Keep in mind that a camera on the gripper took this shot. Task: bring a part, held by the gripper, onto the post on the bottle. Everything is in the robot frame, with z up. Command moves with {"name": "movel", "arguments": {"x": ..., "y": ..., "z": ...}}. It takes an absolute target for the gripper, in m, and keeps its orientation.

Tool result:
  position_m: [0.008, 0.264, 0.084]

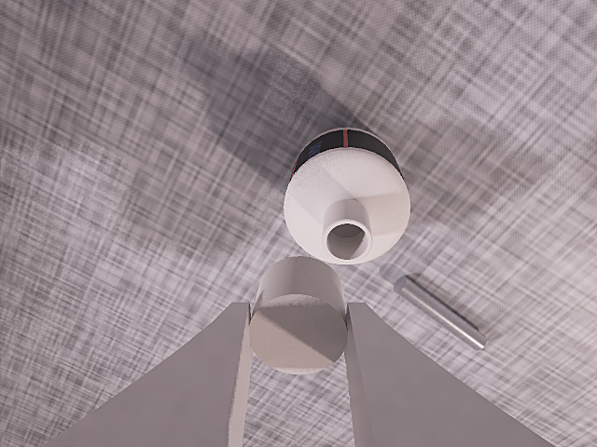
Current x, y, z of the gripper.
[0.008, 0.264, 0.084]
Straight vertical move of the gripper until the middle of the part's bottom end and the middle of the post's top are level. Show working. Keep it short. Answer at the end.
Now at [0.008, 0.264, 0.084]
Move by [0.000, 0.000, -0.024]
x: 0.008 + 0.000 = 0.008
y: 0.264 + 0.000 = 0.264
z: 0.084 - 0.024 = 0.060
Answer: {"name": "movel", "arguments": {"x": 0.008, "y": 0.264, "z": 0.060}}
